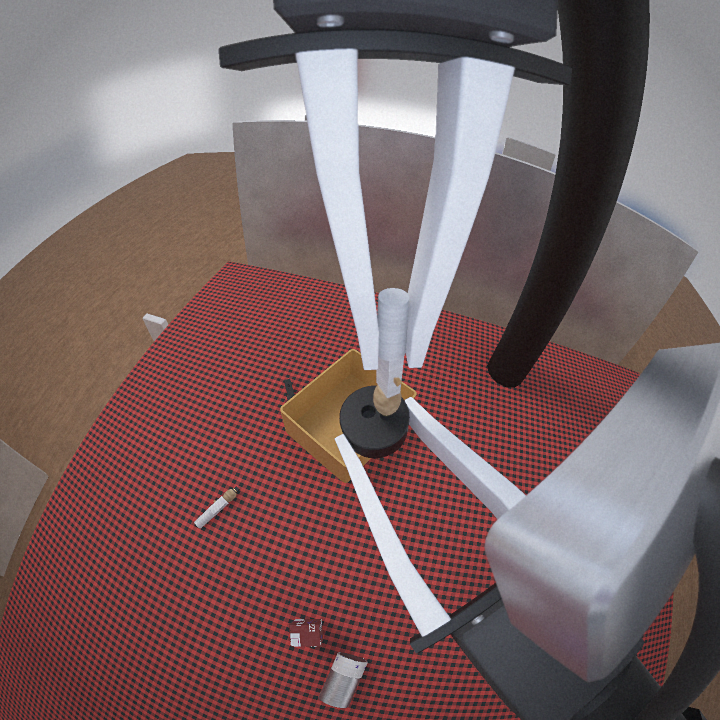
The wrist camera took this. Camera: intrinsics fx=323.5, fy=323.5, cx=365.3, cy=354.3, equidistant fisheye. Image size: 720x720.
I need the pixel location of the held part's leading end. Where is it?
(385, 415)

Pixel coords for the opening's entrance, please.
(368, 411)

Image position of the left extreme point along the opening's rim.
(361, 411)

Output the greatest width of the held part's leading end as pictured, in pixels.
13

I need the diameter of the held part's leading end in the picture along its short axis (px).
11

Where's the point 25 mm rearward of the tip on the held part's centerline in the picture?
(388, 384)

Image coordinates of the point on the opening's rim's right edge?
(375, 410)

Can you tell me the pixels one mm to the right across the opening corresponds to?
1.9

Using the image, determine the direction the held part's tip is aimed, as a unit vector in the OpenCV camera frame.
[0.01, 0.70, 0.71]

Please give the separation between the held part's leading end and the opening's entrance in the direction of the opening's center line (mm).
0.9

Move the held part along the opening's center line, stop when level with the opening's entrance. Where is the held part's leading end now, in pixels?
(385, 416)

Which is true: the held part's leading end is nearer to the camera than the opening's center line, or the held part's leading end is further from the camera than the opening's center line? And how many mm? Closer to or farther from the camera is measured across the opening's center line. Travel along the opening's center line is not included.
3.3 mm nearer

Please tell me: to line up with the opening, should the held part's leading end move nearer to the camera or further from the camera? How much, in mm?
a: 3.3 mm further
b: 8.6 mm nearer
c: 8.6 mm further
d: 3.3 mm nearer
a

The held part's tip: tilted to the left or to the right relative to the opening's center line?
Left

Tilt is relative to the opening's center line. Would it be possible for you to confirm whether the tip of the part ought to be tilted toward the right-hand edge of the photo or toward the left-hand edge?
It ought to be tilted toward the right-hand edge.

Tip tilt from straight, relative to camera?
10° toward the camera.

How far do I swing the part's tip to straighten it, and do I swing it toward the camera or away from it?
10°, away from the camera

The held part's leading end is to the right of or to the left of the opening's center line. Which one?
Right

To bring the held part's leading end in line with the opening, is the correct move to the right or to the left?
Left
